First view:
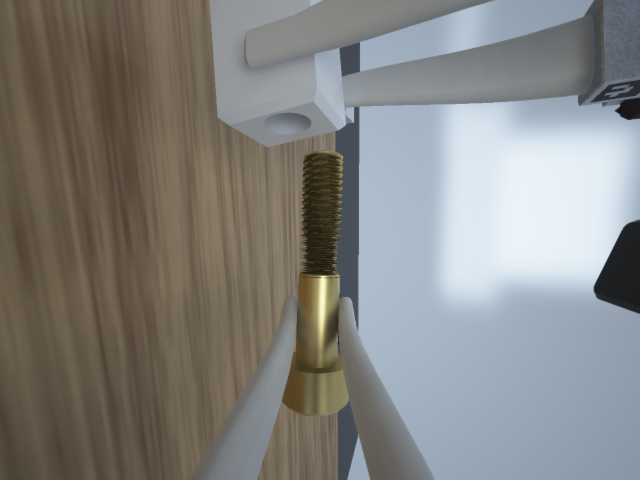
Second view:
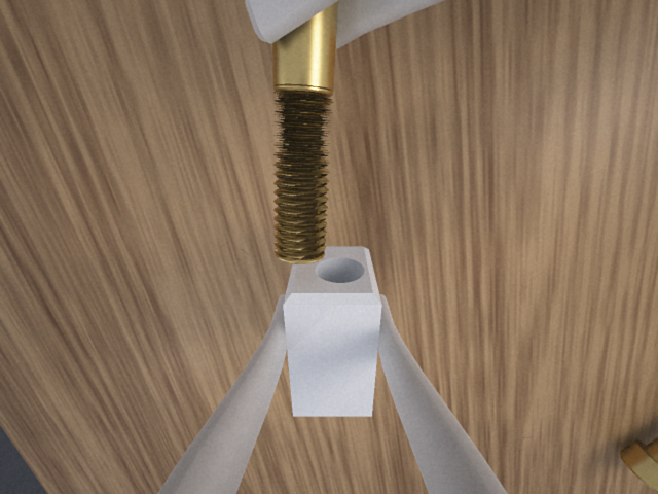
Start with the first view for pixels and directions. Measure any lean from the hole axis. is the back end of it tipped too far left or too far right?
left
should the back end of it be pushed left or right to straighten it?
right
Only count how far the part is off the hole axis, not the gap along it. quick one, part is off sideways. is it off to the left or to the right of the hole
to the right
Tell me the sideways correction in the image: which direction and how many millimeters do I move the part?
Left, 12 mm
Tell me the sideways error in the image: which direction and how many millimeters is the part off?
Right, 12 mm
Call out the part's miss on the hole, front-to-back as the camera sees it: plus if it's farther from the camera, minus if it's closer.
+9 mm
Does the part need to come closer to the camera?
Yes.
